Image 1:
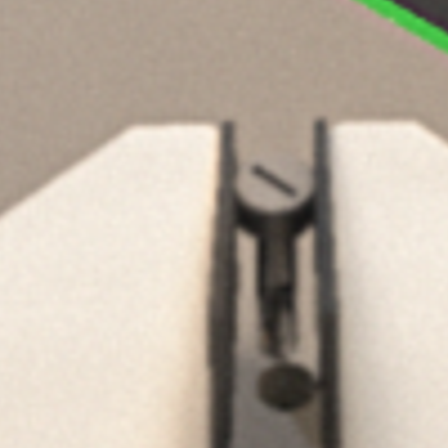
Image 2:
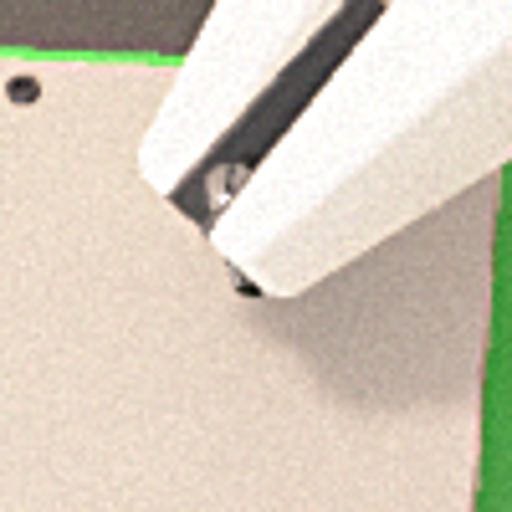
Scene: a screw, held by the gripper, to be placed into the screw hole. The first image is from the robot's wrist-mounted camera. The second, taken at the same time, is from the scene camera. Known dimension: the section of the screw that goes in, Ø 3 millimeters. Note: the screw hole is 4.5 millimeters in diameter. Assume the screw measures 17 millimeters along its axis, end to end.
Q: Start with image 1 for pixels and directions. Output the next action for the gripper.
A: Move the screw 1.7 mm toward the viewer. Then guide it straight in.
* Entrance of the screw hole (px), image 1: [286, 386]
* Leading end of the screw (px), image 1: [278, 344]
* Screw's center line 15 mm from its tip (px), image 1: [274, 199]
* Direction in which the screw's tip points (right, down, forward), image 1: [0.02, 0.77, 0.63]
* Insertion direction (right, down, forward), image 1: [0.02, 0.78, 0.62]
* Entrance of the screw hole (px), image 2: [251, 282]
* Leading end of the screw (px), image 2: [240, 278]
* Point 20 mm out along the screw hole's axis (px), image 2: [236, 166]
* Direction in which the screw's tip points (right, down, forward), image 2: [-0.05, 0.50, 0.86]
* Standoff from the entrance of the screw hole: 2.5 mm
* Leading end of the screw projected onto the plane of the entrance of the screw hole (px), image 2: [242, 292]
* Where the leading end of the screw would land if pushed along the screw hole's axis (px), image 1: [278, 367]
